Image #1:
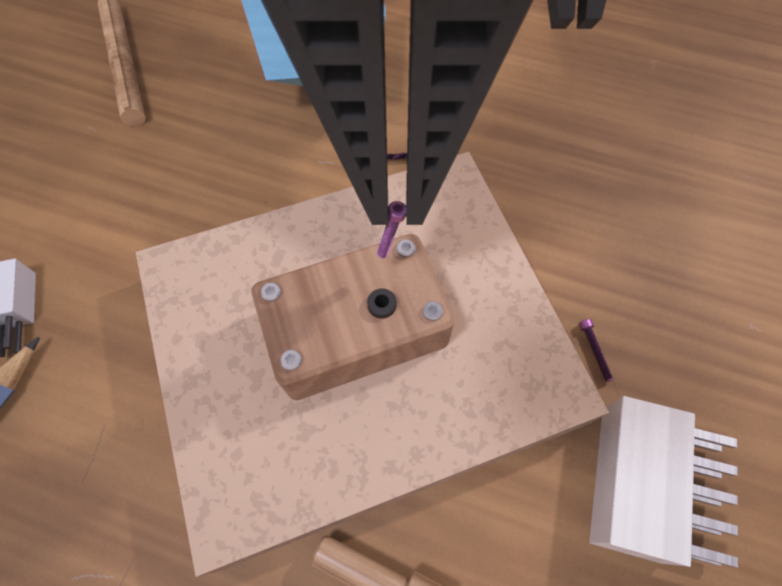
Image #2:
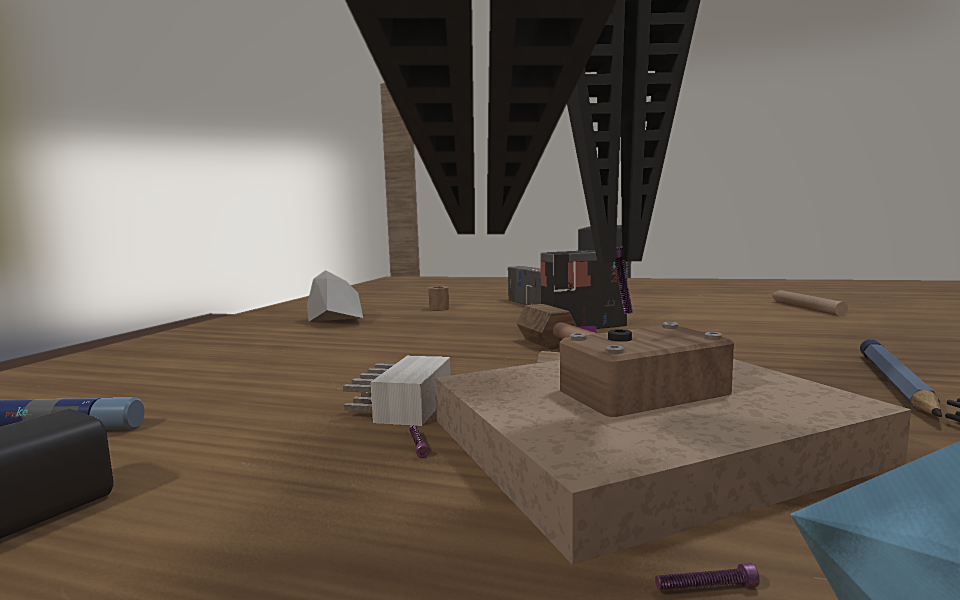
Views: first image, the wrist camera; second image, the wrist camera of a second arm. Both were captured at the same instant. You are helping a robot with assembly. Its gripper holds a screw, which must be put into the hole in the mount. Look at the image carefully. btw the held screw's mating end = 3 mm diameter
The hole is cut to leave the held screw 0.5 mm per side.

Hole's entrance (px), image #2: [620, 331]
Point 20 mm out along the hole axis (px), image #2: [620, 273]
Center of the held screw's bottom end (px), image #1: [382, 253]
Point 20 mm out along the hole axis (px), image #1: [379, 267]
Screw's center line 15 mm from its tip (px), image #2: [620, 268]
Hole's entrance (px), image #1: [381, 301]
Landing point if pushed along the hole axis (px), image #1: [383, 267]
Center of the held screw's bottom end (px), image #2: [628, 312]
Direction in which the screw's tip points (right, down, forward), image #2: [0.22, 0.96, 0.18]
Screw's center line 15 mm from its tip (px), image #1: [392, 223]
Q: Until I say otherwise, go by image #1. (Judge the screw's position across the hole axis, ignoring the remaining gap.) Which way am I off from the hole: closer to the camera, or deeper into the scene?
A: Deeper into the scene.
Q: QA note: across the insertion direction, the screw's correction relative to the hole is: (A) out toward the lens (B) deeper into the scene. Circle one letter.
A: A
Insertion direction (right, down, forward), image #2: [0.03, 0.99, 0.16]
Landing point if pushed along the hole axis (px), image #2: [628, 337]
